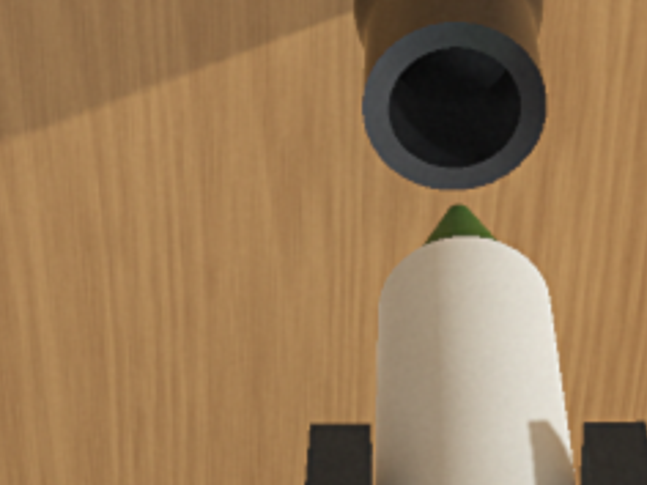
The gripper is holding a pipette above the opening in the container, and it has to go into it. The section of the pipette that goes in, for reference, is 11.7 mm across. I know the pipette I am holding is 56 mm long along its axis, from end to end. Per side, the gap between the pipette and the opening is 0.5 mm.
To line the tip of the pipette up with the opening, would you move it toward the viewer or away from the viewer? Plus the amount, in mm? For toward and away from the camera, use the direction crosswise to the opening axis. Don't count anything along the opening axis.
Toward, 5.0 mm

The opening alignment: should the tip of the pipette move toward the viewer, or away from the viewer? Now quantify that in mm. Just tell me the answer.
Toward, 5.0 mm
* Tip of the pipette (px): x=458, y=215
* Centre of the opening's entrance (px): x=454, y=109
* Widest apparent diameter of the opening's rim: 133 px
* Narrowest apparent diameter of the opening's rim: 120 px
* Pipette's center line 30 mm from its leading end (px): x=469, y=410
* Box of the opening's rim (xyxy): [388, 47, 521, 168]
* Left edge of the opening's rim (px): x=388, y=113
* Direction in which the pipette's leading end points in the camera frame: [0.01, -0.56, 0.83]
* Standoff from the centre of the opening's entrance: 11.6 mm
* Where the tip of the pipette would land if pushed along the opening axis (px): x=455, y=156
